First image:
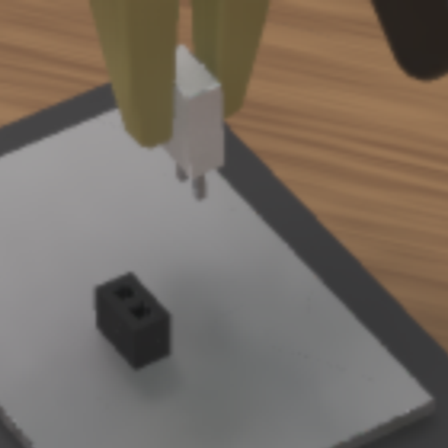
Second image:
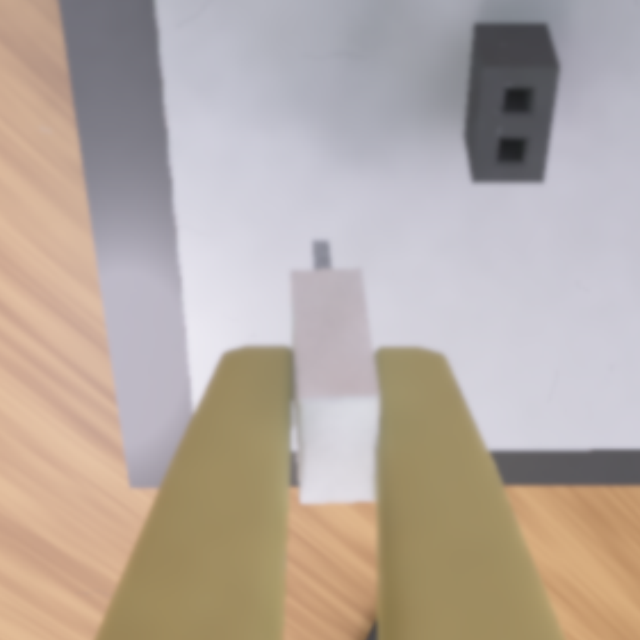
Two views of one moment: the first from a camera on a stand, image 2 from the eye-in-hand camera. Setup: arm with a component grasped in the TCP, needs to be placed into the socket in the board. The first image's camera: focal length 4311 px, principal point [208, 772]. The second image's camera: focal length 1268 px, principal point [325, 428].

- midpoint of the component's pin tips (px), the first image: [191, 187]
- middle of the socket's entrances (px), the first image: [132, 301]
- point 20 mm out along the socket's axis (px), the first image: [129, 205]
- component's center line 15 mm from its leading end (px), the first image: [187, 118]
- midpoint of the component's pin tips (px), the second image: [320, 270]
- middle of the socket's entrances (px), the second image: [514, 127]
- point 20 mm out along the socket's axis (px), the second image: [544, 255]
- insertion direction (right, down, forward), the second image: [-0.01, -0.68, 0.73]
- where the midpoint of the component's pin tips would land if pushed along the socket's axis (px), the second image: [320, 226]
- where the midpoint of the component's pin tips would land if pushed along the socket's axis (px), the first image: [191, 221]

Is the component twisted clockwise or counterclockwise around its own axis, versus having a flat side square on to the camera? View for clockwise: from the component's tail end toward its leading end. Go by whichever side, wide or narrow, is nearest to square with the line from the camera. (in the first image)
counterclockwise

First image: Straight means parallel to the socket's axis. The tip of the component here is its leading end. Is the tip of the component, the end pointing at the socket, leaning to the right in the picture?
Yes

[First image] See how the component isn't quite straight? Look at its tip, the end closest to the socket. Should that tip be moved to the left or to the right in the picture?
Left

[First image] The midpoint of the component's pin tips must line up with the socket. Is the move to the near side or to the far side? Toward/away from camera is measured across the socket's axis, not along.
near side

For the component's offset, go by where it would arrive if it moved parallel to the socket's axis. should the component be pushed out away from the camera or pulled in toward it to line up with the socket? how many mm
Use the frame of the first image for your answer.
pulled in toward the camera, 18.4 mm

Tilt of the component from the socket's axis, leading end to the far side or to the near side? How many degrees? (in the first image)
2.8 deg to the far side

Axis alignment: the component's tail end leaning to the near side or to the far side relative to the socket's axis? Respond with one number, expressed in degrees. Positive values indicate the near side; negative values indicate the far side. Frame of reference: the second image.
1.2
